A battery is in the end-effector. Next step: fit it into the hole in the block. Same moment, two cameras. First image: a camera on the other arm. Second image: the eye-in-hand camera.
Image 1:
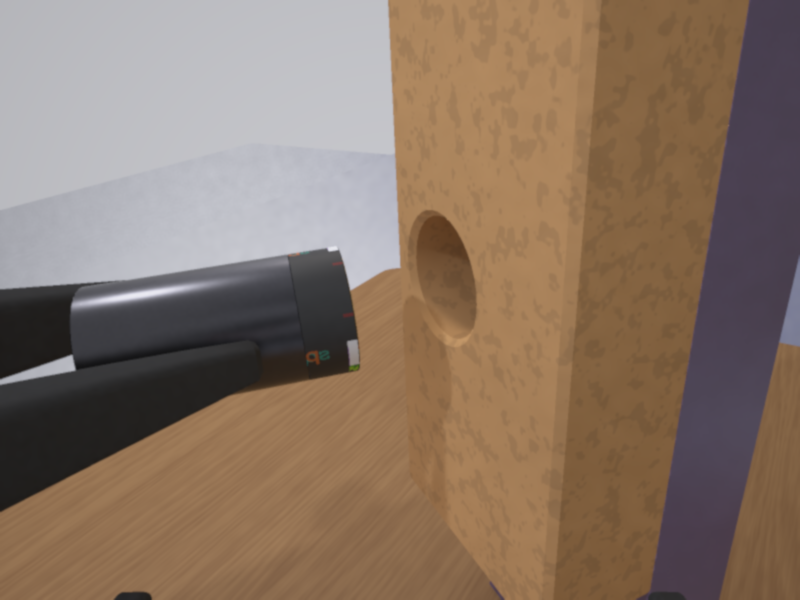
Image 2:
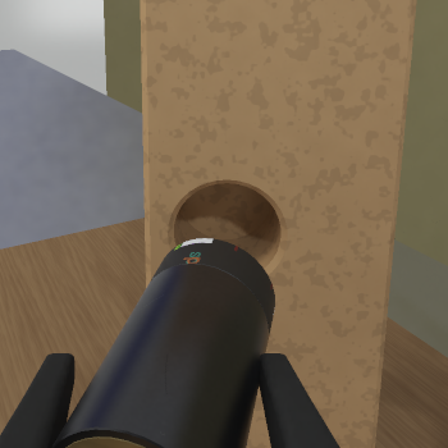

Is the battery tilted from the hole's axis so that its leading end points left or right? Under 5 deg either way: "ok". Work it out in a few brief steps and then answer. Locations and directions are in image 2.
Leading end at (214, 291)
30 mm back along its center line: (173, 397)
If it were straight, that would be at (214, 396)
The difference has a component of 41.5 px left
At about 6.1 px/mm, that's 41.5 / 6.1 = 6.8 mm
Its back end leans asin(6.8 / 30) = 13° that way, so its leading end points right
So: Right
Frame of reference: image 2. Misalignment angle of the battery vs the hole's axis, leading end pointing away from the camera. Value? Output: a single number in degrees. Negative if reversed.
-2
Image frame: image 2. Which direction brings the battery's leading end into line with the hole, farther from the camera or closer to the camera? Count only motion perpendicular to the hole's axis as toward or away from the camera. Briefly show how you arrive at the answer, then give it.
Image 2: leading end at (214, 291), hole at (227, 235)
Image 1: leading end at (348, 308), hole at (439, 279)
Let g be the gap along the axis, d the offset away from image 2's camera, and s the offset to the right in image 2
s ≈ -3.1 mm
In image 2 it looks 11.7 mm out along the axis: 0.45 g + 0.89 d + 0.02 s = 11.7
In image 1 it looks 19.6 mm out along the axis: 0.9 g + 0.18 d - 0.41 s = 19.6
Solving: g = 19.7 mm, d = 3.2 mm
So: Closer
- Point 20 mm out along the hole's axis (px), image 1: (352, 299)
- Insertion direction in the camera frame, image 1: [0.90, -0.22, 0.38]
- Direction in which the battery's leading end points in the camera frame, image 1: [0.97, -0.17, 0.17]
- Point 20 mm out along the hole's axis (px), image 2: (229, 279)
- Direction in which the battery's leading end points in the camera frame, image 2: [0.31, -0.26, 0.91]
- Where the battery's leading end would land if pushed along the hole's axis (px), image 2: (214, 247)
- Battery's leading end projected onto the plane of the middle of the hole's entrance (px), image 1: (432, 288)
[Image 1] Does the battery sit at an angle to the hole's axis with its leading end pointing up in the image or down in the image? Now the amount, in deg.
Down, 3 deg
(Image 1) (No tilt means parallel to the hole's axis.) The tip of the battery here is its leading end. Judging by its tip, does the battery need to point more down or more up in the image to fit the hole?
up
